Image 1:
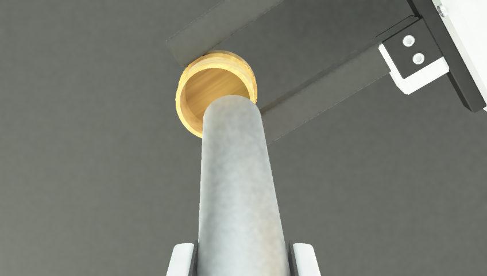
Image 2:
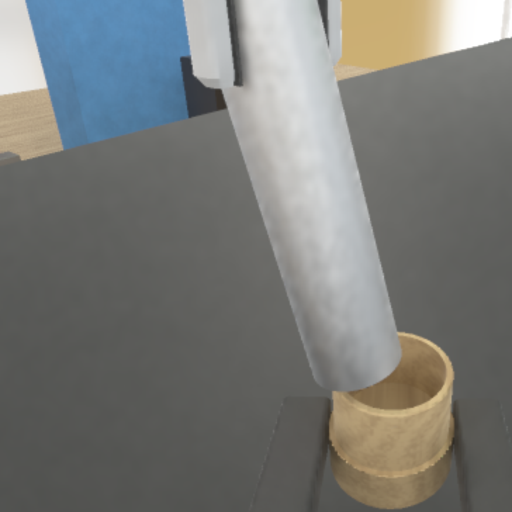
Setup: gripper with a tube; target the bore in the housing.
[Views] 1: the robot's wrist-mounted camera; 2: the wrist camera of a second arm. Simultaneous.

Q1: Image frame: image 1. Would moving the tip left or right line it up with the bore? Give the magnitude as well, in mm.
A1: left, 6.6 mm

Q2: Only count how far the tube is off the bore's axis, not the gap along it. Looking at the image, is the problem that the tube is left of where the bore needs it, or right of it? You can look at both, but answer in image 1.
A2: It's right of it.

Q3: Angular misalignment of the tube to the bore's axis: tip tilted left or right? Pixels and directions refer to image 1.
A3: left

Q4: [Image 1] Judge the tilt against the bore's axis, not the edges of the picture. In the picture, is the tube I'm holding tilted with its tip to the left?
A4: Yes

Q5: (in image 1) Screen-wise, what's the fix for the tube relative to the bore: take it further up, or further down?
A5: Take it further up on the screen.

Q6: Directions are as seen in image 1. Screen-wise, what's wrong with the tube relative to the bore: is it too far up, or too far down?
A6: It's too far down on the screen.

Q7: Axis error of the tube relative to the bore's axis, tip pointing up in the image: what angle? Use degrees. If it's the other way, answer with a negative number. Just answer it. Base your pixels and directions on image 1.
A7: 13

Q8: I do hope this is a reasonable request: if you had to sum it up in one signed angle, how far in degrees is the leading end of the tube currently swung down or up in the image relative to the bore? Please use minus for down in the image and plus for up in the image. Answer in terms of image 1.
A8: +13°
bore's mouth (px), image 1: [215, 103]
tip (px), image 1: [232, 121]
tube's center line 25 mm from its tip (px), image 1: [234, 157]
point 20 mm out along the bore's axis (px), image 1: [211, 116]
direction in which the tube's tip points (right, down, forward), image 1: [-0.06, -0.51, 0.86]
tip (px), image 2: [357, 360]
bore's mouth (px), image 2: [393, 369]
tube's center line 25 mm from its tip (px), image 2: [332, 270]
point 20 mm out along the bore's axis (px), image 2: [394, 303]
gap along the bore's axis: 4.5 mm
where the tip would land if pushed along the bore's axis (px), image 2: [357, 374]
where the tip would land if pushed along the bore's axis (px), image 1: [232, 118]

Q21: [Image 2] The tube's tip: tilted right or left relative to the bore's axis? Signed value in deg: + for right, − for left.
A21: 13

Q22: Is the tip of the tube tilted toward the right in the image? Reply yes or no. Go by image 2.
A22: yes
